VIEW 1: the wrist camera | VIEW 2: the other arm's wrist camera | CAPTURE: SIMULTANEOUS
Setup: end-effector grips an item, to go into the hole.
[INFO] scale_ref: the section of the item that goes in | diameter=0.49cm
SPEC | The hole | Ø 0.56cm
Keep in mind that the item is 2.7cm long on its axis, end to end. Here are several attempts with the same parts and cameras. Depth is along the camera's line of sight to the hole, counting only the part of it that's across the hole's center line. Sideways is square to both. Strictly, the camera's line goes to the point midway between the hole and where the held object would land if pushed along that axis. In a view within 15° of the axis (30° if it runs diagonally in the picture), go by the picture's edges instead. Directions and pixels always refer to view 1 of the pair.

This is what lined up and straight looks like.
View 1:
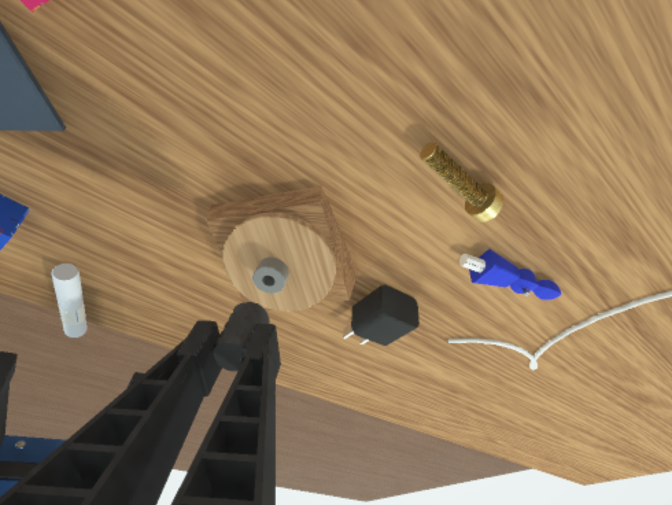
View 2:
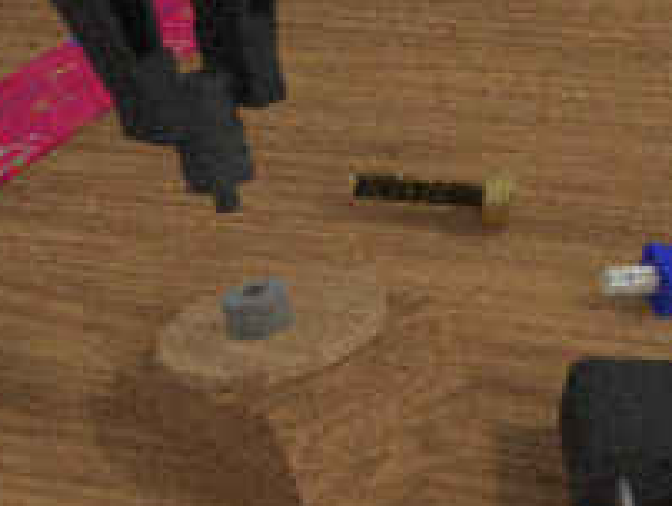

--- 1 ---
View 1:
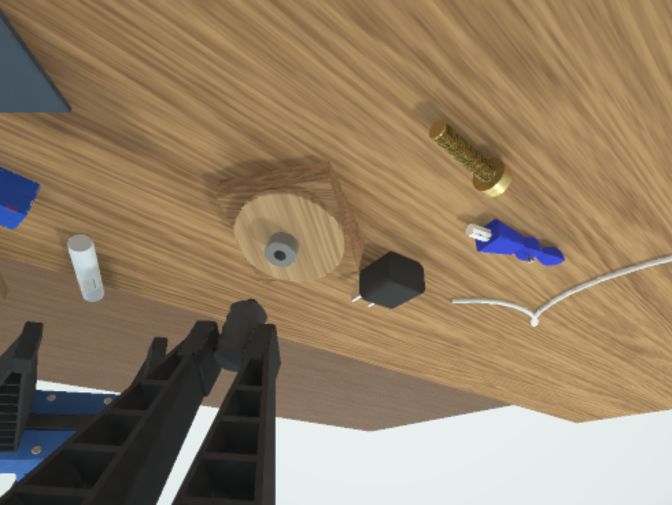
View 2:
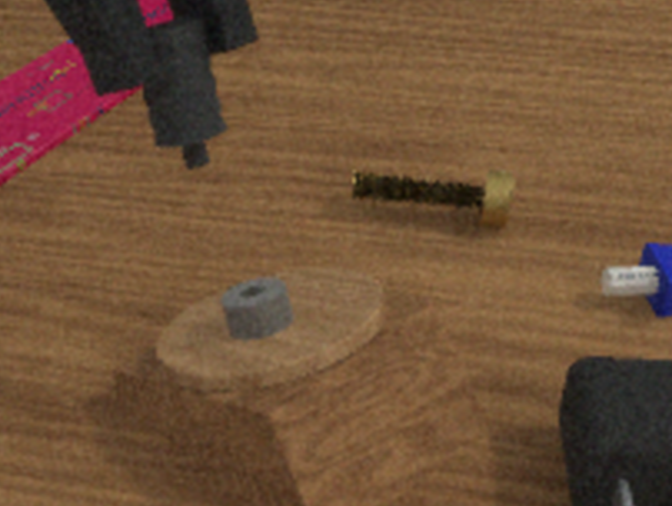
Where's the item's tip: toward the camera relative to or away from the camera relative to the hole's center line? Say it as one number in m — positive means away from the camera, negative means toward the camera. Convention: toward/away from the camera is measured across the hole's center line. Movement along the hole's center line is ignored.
0.002

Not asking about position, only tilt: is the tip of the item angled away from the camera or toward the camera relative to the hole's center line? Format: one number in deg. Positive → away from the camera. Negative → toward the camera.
1.4

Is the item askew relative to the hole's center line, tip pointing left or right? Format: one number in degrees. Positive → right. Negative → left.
-2.5

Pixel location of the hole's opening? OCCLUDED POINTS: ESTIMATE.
x=279, y=255

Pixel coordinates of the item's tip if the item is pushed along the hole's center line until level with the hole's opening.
x=270, y=255

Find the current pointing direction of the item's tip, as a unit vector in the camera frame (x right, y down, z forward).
[0.01, -0.63, 0.77]

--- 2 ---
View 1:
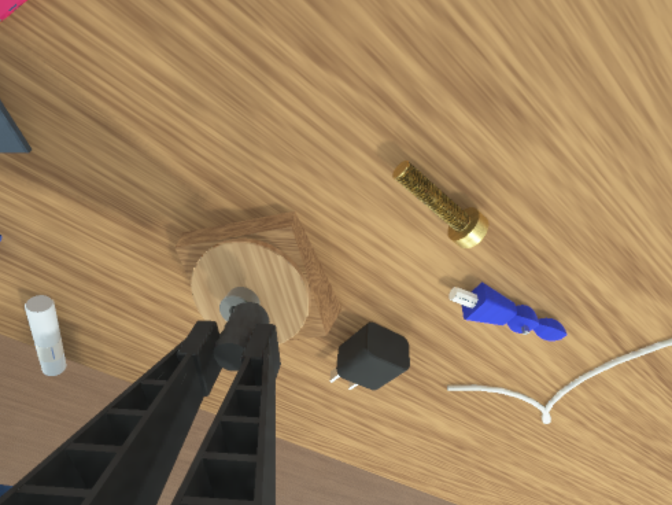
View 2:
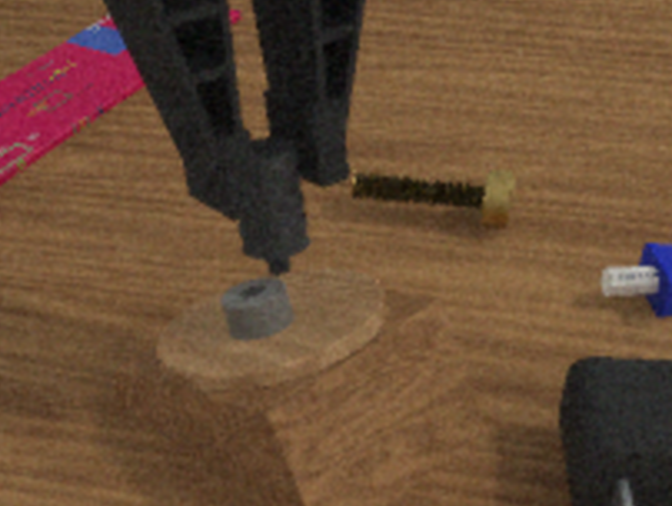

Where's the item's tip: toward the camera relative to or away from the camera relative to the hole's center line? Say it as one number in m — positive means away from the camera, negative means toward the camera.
-0.007

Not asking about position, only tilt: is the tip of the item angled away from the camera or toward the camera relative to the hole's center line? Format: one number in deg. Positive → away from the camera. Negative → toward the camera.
-3.7

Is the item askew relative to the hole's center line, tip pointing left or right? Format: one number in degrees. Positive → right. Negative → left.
-6.4

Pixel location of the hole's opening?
x=236, y=311

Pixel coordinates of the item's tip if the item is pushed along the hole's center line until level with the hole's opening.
x=256, y=307

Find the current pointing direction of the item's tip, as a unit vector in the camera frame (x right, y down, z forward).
[0.06, -0.53, 0.85]

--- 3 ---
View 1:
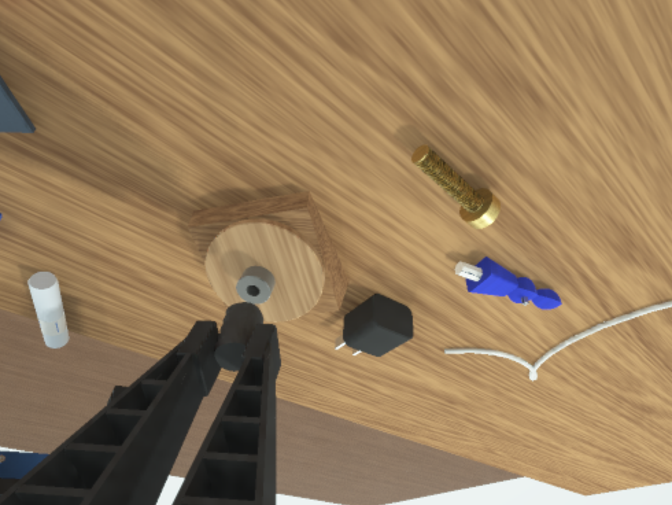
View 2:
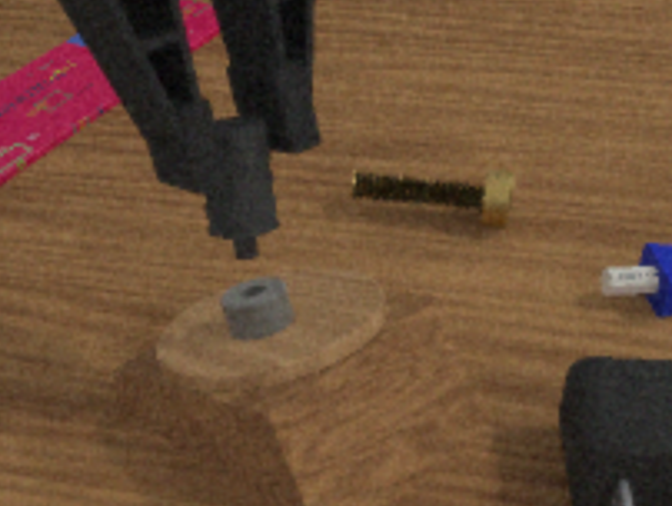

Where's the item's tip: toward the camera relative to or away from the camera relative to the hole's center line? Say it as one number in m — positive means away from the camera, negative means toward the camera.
0.002

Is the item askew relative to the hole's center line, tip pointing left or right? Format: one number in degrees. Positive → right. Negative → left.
-7.8

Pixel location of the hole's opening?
x=253, y=290

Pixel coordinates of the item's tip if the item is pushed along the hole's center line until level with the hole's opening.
x=253, y=295

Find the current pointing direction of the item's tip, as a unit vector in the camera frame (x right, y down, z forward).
[-0.10, -0.52, 0.85]
